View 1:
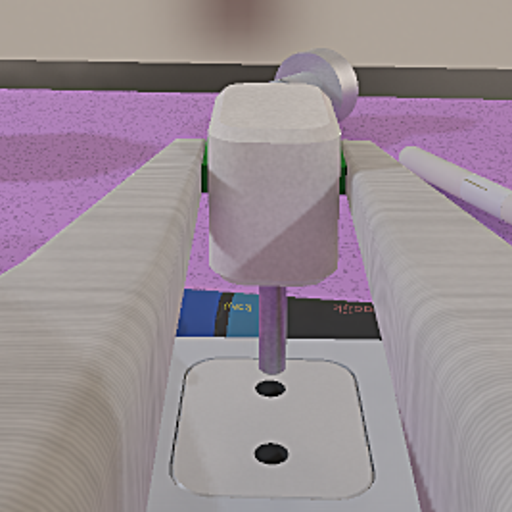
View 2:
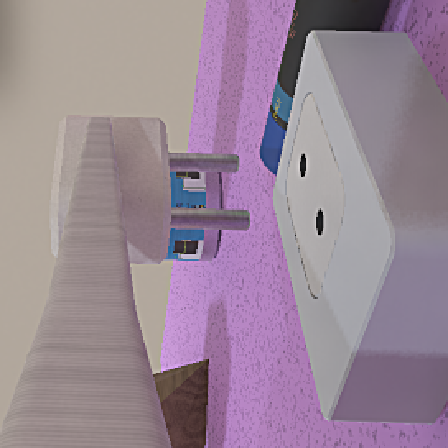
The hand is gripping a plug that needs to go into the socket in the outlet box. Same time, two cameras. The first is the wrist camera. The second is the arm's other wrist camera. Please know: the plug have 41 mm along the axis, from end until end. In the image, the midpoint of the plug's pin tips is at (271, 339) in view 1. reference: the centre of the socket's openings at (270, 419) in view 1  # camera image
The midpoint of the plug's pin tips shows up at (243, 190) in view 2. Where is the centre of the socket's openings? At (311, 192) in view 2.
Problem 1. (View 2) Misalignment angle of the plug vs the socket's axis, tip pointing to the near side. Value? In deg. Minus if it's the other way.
0
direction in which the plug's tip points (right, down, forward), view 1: [0.00, 0.98, 0.17]
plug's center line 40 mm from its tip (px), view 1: (273, 111)
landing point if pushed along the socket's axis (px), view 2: (311, 192)
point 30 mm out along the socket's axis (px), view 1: (272, 255)
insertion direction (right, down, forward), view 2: [1.00, 0.03, -0.02]
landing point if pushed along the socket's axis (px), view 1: (270, 419)
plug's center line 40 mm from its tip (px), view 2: (61, 185)
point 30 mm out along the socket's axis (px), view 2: (174, 188)
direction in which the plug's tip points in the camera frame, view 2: [1.00, 0.03, -0.02]

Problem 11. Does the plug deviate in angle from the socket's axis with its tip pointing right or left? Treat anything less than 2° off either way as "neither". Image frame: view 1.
neither
